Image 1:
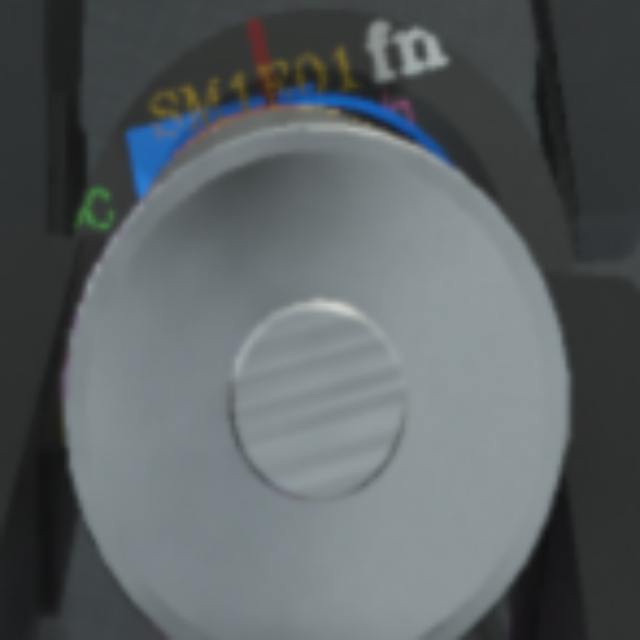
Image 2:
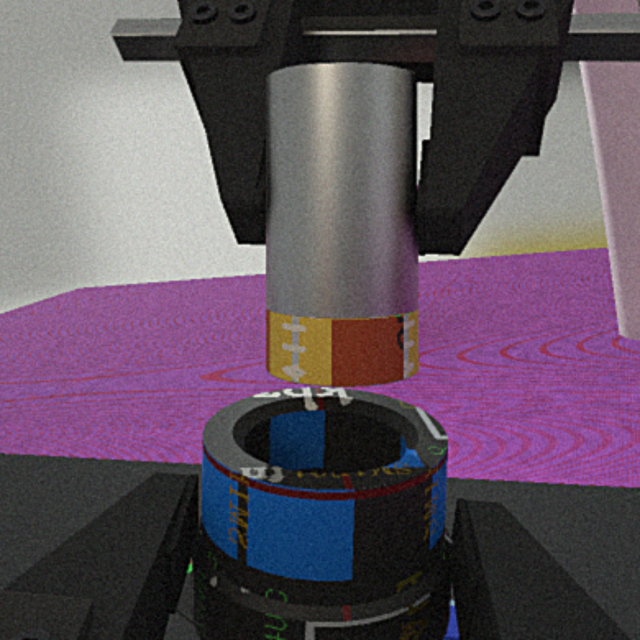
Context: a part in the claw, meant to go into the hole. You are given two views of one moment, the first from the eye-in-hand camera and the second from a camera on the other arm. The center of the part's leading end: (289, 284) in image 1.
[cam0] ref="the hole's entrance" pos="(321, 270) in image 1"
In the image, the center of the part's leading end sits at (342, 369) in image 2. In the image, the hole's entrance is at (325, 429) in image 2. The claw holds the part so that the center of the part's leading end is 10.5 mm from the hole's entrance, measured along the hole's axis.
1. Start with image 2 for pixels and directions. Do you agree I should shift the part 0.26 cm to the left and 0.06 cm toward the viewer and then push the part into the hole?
Not yet. Swing the part's back end 5° toward the viewer, pivoting on its leading end. Then make that move, and slide it straight in.

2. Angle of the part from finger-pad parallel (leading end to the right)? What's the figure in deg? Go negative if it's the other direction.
2

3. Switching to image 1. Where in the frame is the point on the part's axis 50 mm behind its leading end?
(317, 397)

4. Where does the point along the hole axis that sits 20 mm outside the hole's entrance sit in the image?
(322, 273)

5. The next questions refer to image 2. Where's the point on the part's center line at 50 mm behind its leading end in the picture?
(341, 77)

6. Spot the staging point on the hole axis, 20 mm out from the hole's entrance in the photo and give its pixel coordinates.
(328, 314)

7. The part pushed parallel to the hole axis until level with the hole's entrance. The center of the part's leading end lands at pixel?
(340, 428)

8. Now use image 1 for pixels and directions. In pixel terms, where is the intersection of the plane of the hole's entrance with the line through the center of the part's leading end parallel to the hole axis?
(291, 282)

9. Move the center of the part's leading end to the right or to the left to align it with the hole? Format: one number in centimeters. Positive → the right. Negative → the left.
0.25

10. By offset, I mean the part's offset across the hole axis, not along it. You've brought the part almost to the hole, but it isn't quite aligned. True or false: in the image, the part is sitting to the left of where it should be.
True
